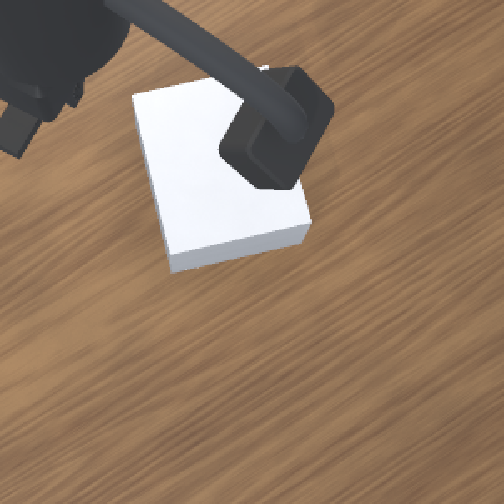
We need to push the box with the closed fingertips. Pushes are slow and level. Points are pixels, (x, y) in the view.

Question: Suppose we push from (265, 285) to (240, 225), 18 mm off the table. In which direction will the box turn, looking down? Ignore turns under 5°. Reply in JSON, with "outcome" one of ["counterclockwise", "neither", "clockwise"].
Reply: {"outcome": "neither"}
